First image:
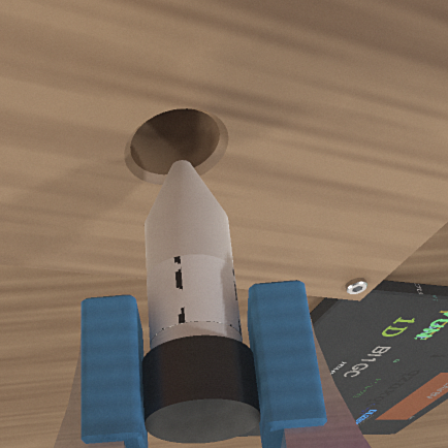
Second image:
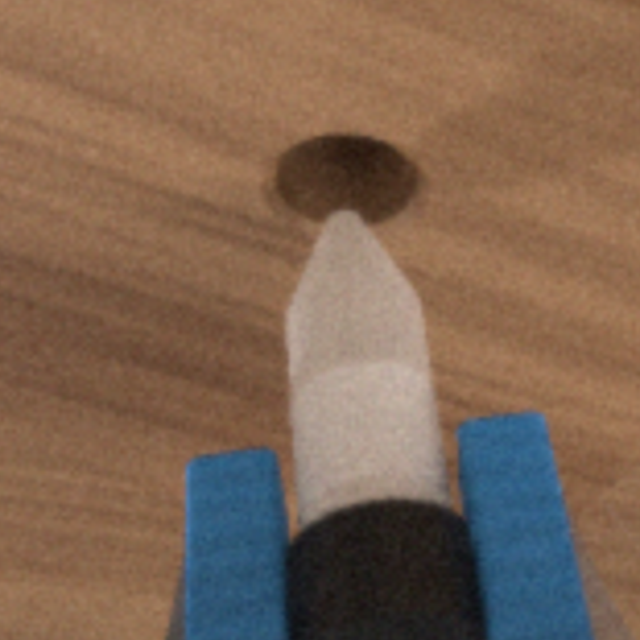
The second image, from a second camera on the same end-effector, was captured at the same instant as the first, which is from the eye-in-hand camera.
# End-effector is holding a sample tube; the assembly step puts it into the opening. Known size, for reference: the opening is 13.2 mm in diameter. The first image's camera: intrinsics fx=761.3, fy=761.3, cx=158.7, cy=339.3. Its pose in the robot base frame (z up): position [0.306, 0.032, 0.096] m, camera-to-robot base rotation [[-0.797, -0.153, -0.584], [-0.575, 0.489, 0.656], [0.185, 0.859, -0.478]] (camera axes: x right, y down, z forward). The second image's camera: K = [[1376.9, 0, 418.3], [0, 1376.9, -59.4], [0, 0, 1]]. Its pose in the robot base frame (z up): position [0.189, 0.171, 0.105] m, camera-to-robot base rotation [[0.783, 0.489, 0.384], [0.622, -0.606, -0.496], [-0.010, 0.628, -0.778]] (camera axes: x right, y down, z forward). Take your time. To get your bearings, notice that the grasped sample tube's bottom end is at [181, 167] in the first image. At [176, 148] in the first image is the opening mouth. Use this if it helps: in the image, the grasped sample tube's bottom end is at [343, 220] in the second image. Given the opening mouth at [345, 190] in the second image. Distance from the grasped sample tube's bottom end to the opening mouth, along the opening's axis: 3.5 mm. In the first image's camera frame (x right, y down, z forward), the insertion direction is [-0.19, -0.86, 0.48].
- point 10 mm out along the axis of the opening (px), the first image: [190, 202]
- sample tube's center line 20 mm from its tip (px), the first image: [191, 286]
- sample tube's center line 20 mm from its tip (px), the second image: [364, 415]
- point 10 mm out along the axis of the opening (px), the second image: [339, 279]
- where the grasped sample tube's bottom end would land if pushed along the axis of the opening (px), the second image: [345, 190]
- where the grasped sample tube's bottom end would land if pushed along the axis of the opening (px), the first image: [176, 148]
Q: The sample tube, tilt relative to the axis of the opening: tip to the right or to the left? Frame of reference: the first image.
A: right
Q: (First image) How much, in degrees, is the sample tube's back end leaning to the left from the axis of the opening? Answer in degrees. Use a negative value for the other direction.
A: 8
